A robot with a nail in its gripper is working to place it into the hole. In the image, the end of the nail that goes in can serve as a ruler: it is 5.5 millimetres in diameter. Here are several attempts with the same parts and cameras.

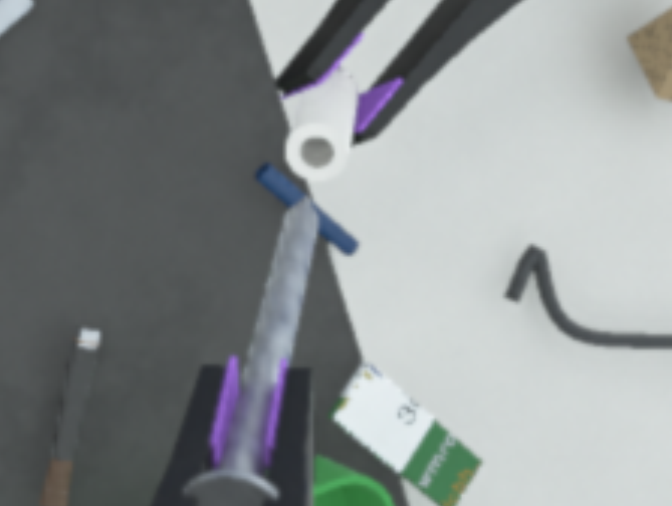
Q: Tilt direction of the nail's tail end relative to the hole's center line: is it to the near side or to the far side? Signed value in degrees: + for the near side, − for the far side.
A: 0

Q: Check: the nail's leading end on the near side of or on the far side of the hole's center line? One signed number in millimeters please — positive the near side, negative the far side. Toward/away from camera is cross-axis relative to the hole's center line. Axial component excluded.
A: -0.1

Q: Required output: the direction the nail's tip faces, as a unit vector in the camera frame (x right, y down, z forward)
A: [0.06, -0.44, 0.90]

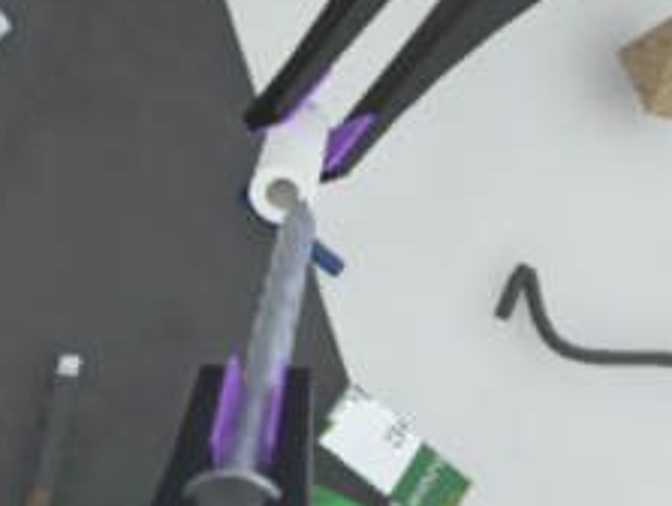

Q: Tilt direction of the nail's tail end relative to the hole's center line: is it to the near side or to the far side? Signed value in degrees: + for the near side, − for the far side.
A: 0

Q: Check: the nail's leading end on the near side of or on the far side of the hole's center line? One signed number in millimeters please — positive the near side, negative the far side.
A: 4.9

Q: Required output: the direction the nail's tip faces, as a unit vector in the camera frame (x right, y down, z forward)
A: [0.05, -0.44, 0.90]
